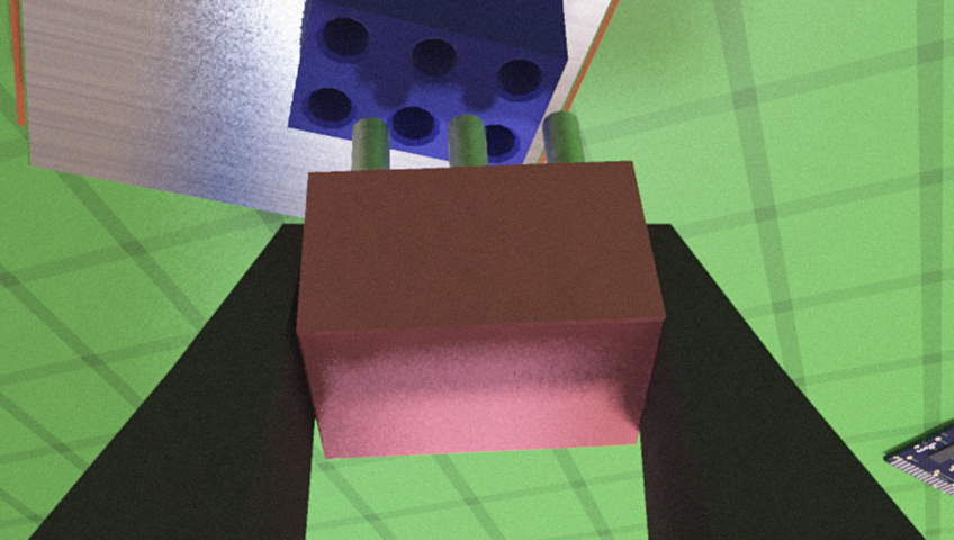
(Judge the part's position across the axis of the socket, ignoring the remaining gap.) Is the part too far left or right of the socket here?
right
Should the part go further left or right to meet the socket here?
left
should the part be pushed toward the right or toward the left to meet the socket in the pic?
toward the left
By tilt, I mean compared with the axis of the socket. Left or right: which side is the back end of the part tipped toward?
Right
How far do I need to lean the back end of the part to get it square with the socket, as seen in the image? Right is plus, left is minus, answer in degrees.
-3.1°
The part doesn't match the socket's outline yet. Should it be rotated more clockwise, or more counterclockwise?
It should be rotated more clockwise.
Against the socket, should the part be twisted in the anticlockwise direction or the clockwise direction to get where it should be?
clockwise
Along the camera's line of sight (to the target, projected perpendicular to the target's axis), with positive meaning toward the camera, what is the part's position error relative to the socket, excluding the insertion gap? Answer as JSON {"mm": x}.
{"mm": -1.4}
